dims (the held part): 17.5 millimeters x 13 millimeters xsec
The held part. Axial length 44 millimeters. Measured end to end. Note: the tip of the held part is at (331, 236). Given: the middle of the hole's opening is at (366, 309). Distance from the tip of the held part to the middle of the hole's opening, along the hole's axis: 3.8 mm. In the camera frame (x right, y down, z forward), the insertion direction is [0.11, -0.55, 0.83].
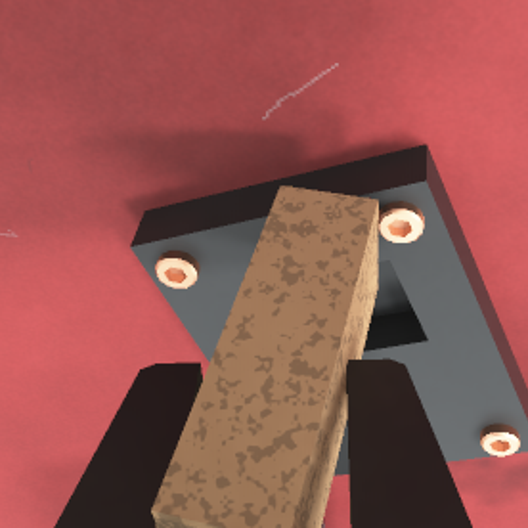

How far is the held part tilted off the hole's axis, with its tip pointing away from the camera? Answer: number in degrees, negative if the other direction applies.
-4

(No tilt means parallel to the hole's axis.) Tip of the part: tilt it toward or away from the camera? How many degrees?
Away, 4°

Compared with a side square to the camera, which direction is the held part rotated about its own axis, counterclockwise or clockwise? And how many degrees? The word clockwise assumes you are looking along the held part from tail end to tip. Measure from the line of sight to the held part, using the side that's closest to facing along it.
Counterclockwise, 13°

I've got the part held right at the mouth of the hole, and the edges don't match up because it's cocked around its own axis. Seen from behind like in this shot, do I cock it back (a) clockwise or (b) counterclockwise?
b

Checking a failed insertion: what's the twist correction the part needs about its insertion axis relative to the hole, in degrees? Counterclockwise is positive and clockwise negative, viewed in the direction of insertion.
20°

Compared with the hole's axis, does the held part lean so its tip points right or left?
Right

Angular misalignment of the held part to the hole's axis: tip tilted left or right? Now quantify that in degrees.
Right, 7°

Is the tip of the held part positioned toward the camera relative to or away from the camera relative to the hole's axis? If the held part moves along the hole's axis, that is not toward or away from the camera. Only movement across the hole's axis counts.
Toward

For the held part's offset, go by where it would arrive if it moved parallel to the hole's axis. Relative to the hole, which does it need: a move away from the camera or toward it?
away
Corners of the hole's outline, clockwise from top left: (302, 277), (389, 259), (428, 340), (345, 354)
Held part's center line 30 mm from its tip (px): (268, 440)
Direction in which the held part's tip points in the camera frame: [0.23, -0.59, 0.78]
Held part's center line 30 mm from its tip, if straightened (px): (302, 436)
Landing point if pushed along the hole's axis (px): (334, 217)
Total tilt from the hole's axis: 8°
